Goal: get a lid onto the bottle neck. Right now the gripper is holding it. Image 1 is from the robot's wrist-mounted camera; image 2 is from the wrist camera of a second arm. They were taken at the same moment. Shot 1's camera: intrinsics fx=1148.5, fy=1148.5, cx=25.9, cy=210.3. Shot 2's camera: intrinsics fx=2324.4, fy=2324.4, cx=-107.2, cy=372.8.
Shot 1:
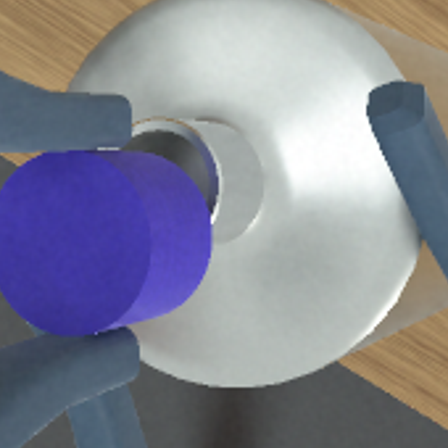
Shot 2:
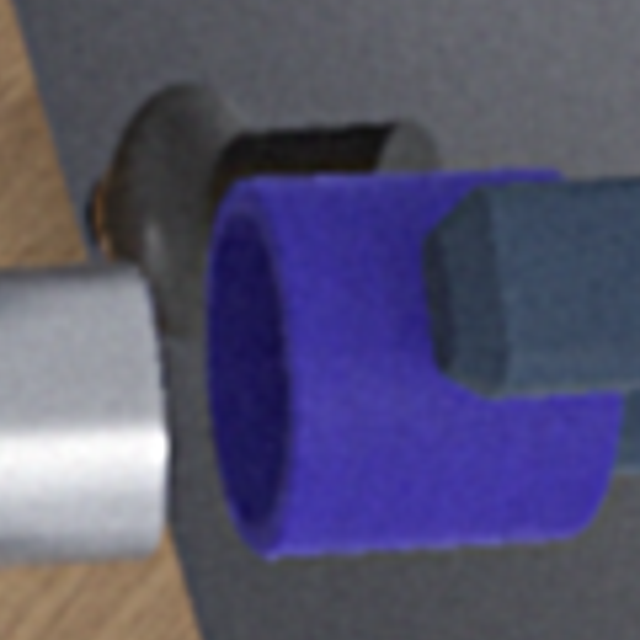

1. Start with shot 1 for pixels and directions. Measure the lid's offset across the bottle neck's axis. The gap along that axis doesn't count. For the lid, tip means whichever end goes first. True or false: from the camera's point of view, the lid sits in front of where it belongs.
False
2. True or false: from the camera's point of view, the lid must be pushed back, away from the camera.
False
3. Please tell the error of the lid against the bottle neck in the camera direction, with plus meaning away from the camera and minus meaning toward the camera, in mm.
+1.2 mm
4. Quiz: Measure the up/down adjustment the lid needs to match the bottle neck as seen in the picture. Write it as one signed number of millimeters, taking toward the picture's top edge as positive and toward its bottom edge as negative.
+6.2 mm
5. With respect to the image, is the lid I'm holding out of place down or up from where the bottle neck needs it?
down
